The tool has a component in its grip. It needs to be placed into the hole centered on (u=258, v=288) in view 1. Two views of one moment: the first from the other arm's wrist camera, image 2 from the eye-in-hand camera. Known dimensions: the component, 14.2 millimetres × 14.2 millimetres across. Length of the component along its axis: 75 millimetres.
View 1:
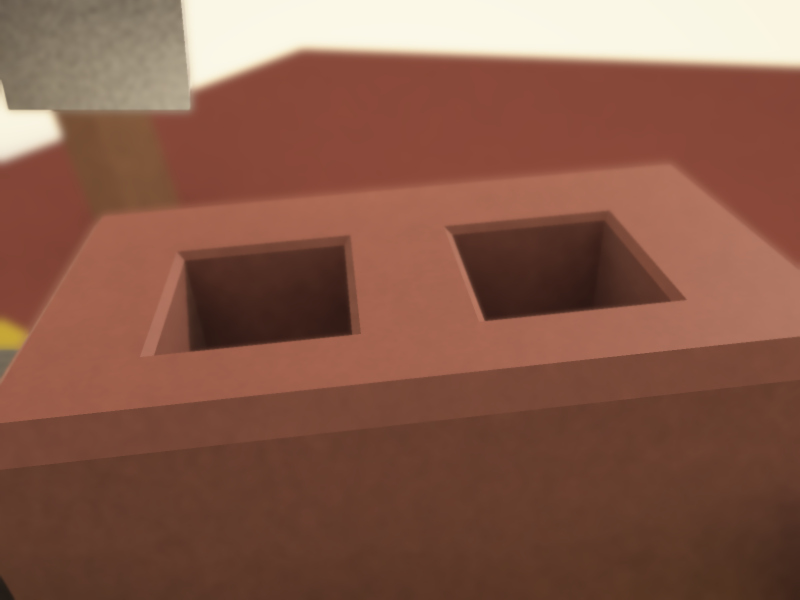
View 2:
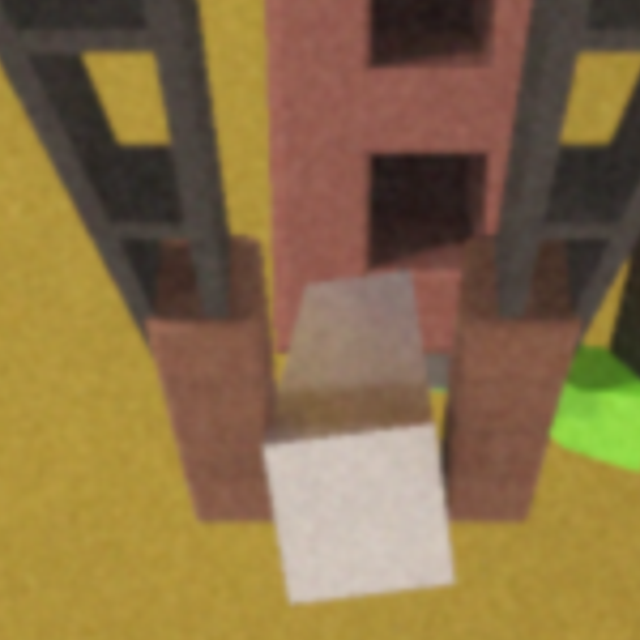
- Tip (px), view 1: (110, 88)
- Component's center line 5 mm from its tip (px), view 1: (102, 30)
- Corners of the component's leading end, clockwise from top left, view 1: (40, 68), (191, 69), (191, 110), (7, 111)
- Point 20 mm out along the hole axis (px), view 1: (217, 73)
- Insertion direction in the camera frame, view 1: [0.05, 0.84, 0.54]
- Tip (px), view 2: (365, 328)
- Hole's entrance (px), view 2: (428, 214)
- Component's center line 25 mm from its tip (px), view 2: (364, 372)
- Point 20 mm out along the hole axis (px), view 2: (435, 253)
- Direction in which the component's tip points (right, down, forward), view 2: [0.01, -0.34, 0.94]
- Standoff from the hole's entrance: 17 mm
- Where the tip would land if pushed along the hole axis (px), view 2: (365, 290)
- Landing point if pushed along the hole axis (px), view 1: (157, 253)
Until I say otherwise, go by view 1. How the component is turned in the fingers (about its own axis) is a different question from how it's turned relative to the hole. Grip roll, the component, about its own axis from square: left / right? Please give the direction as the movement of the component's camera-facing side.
Right
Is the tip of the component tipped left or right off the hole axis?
Left
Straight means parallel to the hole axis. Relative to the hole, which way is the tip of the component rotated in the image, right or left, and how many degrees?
Left, 7 degrees
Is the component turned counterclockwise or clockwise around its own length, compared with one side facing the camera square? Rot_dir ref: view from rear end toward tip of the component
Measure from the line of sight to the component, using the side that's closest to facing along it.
Clockwise
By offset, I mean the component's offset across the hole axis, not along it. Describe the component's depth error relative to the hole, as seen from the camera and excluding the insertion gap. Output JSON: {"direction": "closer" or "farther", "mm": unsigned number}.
{"direction": "farther", "mm": 11}
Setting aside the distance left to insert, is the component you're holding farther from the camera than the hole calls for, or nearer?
Farther
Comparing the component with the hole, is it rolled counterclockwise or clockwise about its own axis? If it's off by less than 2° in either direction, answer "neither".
Counterclockwise
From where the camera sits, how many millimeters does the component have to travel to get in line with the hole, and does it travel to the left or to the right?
9 mm, to the right
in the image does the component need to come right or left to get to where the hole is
right
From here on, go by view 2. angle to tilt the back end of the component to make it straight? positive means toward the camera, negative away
-7°
